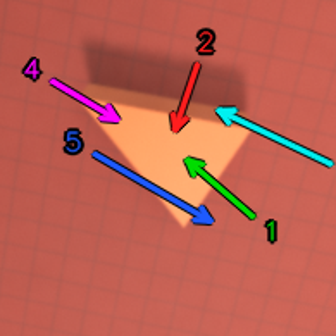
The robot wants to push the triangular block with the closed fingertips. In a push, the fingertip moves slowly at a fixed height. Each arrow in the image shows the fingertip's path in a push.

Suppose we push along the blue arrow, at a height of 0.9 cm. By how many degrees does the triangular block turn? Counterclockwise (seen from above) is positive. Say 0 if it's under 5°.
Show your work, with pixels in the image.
The push goes from [94, 154] to [210, 220].
In the image, it goes mostly right.
The center of mass is at [172, 143]. Projected to the push's height, it's at [173, 139].
The push's line passes below the center of mass.
Pushing right, below the center of mass, turns it counterclockwise.
Answer: 14
